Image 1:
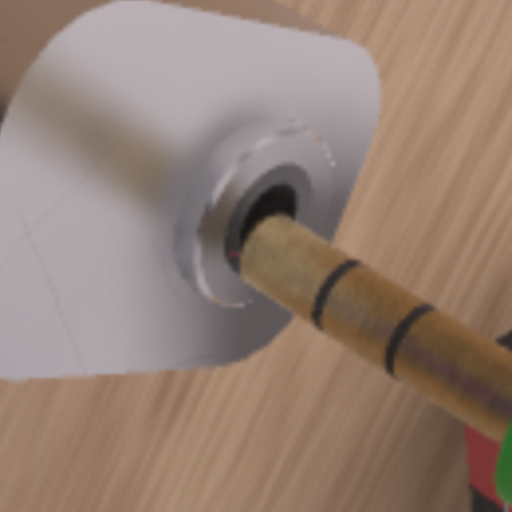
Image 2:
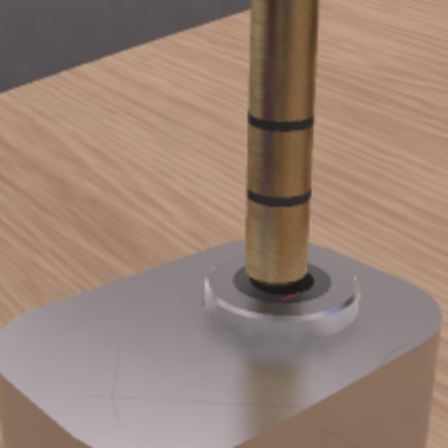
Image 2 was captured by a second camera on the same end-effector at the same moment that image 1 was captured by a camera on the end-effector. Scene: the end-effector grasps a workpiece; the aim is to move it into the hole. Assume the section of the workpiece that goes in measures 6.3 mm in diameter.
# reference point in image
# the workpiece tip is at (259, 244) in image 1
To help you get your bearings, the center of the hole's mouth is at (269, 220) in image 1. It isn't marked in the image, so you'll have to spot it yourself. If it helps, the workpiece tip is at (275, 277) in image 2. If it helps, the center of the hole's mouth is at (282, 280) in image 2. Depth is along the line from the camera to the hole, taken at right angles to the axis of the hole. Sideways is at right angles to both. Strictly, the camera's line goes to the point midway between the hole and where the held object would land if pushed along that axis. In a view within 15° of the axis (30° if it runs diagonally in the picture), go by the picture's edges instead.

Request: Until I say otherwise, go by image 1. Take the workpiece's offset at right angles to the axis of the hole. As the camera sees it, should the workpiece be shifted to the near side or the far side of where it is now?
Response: the far side
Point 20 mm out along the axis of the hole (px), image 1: (452, 333)
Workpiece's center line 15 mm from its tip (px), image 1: (396, 331)
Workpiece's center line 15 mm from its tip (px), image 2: (280, 136)
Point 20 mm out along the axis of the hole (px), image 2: (288, 96)
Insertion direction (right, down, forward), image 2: [-0.04, 0.95, 0.31]
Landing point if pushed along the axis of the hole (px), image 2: (275, 292)
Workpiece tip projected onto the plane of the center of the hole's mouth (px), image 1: (244, 235)
